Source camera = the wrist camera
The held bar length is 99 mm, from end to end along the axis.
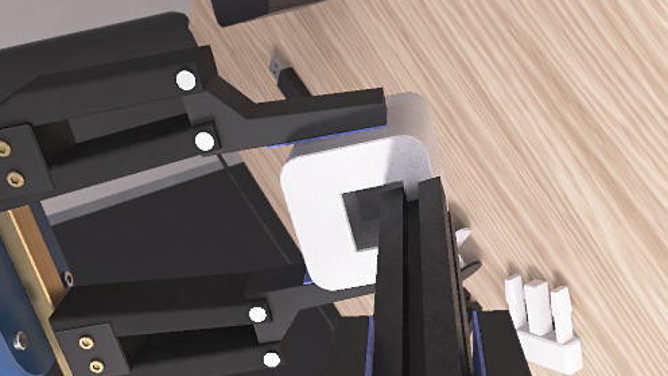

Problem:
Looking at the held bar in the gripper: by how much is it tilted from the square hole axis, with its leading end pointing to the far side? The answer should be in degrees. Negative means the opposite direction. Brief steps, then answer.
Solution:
Leading end at [419, 211]
50 mm back along its center line: [422, 303]
If it were straight, that would be at [412, 305]
The difference has a component of 3.2 px to the near side
At about 4.41 px/mm, that's 3.2 / 4.41 = 0.7 mm
Its tail end leans asin(0.7 / 50) = 1° that way, so its leading end points to the far side
Final answer: 1
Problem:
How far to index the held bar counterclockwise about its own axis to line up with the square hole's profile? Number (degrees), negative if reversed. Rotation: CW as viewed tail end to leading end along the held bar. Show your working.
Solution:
Across its leading end, its midline runs from [390, 219] to [447, 203]
Matched to the square hole, that would run from [390, 217] to [448, 205]
So it's rolled about 4° counterclockwise
Final answer: -4
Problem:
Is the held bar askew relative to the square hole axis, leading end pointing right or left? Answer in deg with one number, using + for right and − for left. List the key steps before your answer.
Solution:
Leading end at [419, 211]
50 mm back along its center line: [422, 303]
If it were straight, that would be at [412, 305]
The difference has a component of 9.4 px right
At about 4.99 px/mm, that's 9.4 / 4.99 = 1.9 mm
Its tail end leans asin(1.9 / 50) = 2° that way, so its leading end points left
Final answer: -2
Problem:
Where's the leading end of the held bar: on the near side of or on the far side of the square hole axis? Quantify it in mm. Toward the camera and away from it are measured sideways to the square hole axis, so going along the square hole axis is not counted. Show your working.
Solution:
Leading end at [419, 211], square hole at [379, 217]
Gap along the axis ≈ 0.9 mm
Pushed straight in, it lands at [419, 210]
Its miss has a component of 11.6 px to the near side
Scale that way ≈ 3.7 px/mm
Offset = 11.6 / 3.7 = 3.1 mm
Final answer: near side, 3.1 mm
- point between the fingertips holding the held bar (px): [424, 353]
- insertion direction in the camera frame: [0.03, -0.52, 0.86]
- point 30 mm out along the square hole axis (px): [370, 268]
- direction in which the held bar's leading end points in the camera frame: [-0.01, -0.51, 0.86]
